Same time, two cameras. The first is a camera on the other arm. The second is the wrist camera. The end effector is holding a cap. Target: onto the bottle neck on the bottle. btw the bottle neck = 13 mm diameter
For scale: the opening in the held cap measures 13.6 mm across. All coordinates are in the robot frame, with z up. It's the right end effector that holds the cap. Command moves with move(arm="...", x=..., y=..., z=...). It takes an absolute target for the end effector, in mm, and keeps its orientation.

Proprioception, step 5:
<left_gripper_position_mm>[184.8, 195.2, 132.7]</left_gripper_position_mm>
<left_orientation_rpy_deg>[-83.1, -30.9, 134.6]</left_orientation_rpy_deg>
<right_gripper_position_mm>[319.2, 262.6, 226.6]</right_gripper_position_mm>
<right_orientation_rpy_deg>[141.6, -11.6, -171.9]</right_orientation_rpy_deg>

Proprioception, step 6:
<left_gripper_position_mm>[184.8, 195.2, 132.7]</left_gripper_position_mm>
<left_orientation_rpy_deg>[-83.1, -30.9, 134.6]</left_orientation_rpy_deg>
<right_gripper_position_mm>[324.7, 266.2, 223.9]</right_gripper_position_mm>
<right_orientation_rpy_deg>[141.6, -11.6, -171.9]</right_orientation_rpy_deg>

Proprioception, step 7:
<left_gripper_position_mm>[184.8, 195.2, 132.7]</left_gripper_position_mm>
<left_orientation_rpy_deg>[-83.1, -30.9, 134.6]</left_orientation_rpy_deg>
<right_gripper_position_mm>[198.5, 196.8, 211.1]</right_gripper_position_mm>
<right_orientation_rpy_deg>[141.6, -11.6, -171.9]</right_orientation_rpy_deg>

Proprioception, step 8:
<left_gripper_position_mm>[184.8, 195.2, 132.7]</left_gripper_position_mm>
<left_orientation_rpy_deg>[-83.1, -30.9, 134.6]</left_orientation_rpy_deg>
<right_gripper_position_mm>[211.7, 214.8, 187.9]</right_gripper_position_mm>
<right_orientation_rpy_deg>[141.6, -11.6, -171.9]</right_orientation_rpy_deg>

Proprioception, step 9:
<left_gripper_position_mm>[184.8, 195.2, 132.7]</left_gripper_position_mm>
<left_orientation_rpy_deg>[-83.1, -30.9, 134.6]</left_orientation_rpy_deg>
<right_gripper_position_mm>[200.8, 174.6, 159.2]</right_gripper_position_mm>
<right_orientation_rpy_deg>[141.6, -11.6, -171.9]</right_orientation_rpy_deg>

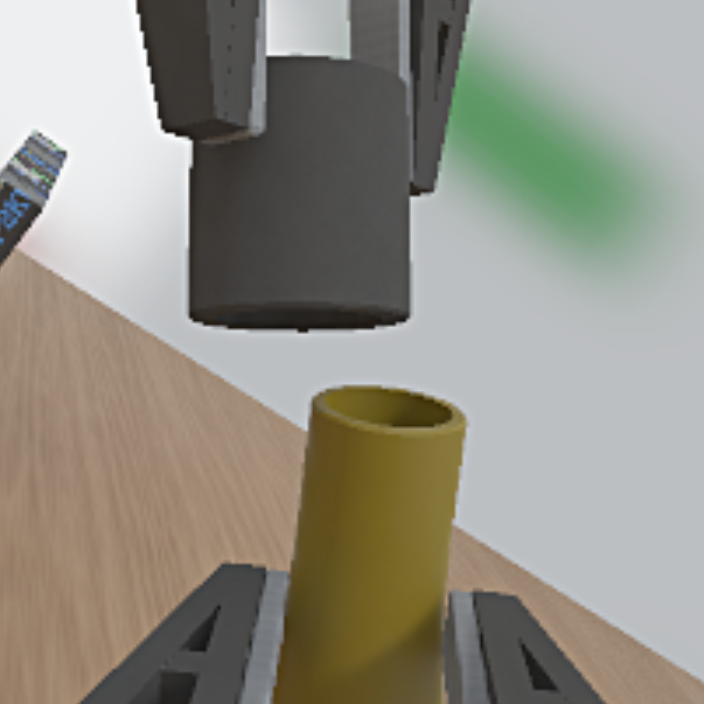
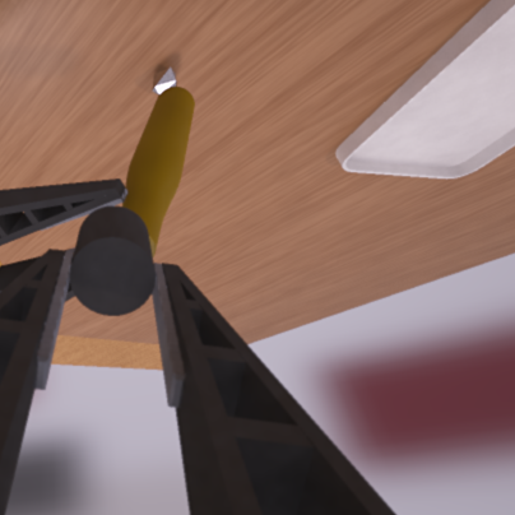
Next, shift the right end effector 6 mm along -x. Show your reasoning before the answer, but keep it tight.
Now at [200.8, 174.6, 159.2]
Move by [-6.0, 0.0, 0.0]
x: 200.8 - 6.0 = 194.8
y: 174.6 + 0.0 = 174.6
z: 159.2 + 0.0 = 159.2
=> move(arm="right", x=194.8, y=174.6, z=159.2)
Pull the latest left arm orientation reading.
[-83.1, -30.9, 134.6]
